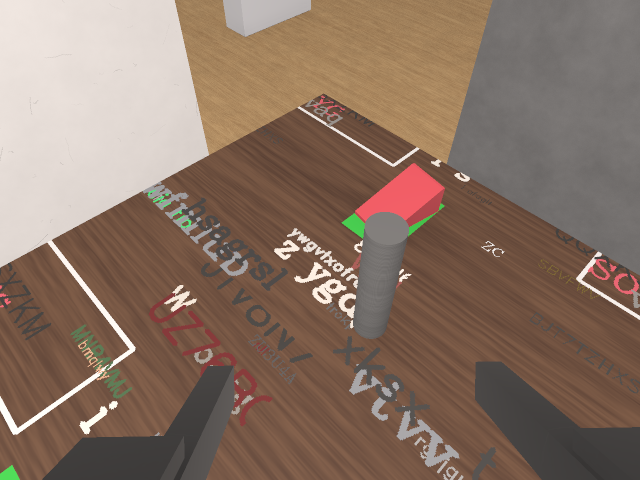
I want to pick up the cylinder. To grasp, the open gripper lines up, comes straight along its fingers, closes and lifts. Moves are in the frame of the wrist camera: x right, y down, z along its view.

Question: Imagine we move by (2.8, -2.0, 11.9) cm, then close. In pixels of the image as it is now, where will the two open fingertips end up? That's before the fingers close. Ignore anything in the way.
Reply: (329, 274) and (450, 272)

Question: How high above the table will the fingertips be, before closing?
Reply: 6.9 cm

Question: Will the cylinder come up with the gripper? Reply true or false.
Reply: false

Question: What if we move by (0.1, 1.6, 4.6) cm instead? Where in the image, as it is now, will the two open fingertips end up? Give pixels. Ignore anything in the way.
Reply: (259, 386) and (433, 383)

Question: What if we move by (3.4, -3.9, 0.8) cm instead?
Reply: (361, 237) and (583, 234)

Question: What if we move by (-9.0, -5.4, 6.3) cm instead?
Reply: (41, 200) and (200, 198)

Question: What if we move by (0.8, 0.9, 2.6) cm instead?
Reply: (273, 383) and (470, 380)
